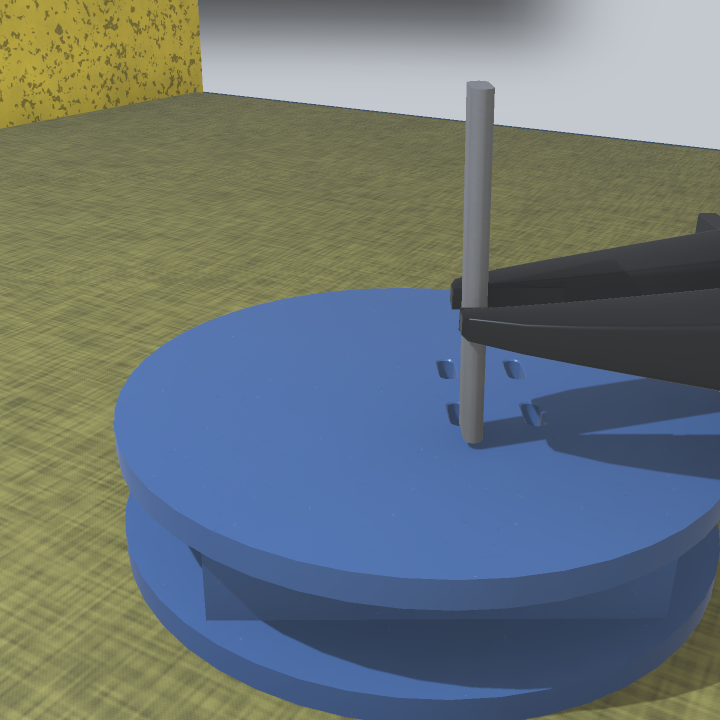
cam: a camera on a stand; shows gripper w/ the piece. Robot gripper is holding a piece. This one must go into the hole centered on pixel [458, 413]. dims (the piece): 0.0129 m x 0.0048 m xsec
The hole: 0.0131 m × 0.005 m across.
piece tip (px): (470, 430)
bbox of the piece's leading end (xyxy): [459, 418, 482, 443]
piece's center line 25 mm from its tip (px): (473, 338)
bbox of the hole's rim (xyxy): [447, 402, 469, 425]
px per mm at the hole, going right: 3.8
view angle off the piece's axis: 61°
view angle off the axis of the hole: 62°
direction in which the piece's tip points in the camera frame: [0.02, 0.91, 0.42]
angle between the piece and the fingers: 92°
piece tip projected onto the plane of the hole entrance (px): (470, 437)
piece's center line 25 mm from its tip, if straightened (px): (477, 338)
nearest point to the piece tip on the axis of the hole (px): (458, 406)
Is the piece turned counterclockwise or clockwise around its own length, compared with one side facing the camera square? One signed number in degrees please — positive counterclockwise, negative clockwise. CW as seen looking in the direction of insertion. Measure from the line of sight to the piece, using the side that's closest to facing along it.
9
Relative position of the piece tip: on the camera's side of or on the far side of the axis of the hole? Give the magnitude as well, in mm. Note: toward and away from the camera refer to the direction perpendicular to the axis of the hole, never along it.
12.4 mm to the camera's side
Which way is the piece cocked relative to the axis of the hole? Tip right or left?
right
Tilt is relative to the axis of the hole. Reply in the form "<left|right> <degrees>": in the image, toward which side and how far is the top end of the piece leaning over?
left 2
